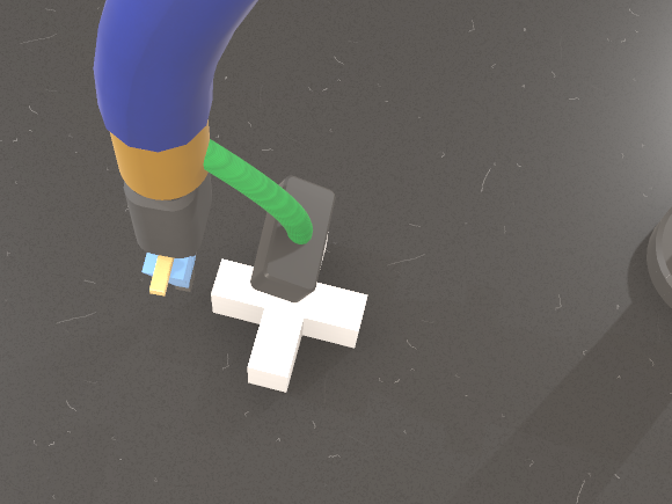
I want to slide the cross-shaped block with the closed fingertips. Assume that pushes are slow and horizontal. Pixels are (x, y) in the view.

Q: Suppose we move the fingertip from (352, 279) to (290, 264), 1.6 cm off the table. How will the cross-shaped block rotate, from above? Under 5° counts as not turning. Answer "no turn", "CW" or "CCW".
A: CCW
